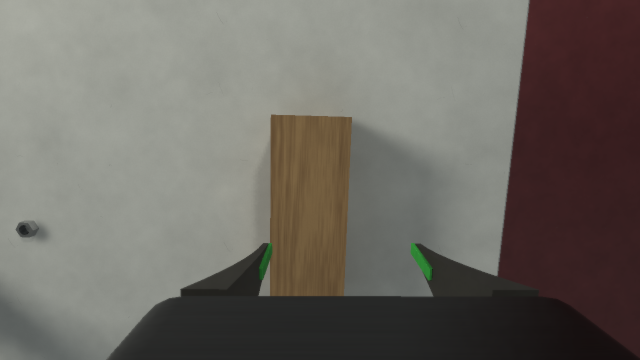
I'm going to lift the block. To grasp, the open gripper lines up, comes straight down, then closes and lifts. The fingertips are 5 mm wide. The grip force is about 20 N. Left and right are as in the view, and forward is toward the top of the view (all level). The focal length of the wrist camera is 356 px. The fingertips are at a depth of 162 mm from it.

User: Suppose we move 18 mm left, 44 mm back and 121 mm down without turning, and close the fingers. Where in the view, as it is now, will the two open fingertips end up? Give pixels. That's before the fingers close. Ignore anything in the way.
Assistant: (270, 245) and (348, 245)

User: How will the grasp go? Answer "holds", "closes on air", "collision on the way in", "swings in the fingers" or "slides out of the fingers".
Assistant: holds

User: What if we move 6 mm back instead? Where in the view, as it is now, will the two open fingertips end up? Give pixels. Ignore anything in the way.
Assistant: (272, 260) and (410, 260)

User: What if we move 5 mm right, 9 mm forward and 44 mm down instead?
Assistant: (290, 205) and (400, 205)
